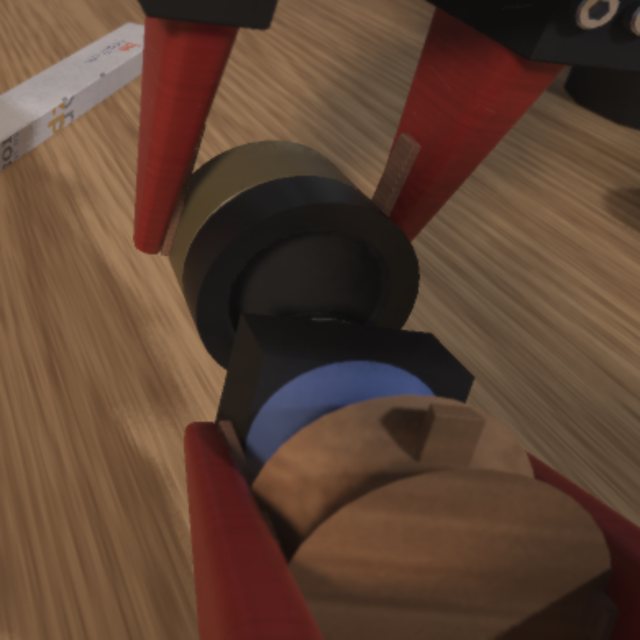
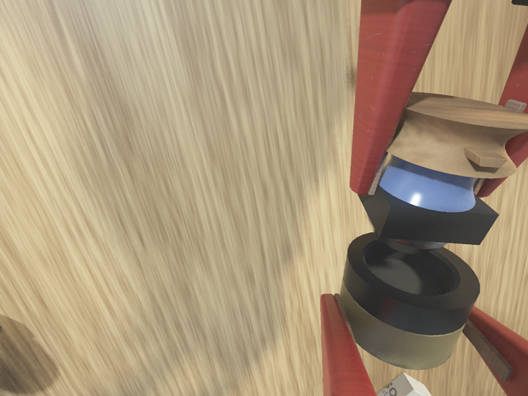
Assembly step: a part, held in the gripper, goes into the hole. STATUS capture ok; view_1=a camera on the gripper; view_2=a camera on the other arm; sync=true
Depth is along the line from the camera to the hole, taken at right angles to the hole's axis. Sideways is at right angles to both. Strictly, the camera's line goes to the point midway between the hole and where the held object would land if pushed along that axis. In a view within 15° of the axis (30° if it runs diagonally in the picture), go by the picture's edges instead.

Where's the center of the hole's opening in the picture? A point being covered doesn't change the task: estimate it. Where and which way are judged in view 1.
[307, 301]

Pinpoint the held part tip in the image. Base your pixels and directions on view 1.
[295, 364]

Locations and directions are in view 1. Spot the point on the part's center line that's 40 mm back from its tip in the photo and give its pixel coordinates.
[430, 588]

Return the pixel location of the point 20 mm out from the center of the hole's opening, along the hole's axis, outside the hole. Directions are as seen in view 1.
[367, 391]

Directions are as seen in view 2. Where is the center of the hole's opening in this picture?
[408, 263]

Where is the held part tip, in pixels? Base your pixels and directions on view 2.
[401, 234]

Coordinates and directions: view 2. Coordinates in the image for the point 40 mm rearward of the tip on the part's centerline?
[453, 113]

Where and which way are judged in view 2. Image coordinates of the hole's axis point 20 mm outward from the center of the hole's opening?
[425, 205]

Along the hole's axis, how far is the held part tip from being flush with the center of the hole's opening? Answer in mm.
4.2 mm

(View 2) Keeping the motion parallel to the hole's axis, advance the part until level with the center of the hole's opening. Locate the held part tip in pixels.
[398, 245]

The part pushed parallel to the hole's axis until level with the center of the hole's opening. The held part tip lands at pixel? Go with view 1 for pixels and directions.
[285, 347]

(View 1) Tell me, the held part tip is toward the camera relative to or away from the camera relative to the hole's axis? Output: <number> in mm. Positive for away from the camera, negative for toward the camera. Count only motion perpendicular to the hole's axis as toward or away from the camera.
6.7

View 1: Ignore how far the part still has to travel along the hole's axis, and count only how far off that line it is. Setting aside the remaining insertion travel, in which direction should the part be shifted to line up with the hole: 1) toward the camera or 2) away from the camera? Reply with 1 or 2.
1

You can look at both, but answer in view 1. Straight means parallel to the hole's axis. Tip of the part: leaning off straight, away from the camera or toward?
Away

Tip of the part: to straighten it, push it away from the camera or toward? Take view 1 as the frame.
Toward

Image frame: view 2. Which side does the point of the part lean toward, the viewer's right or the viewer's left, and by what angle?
The viewer's left, 6°

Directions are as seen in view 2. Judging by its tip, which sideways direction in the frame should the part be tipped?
Right
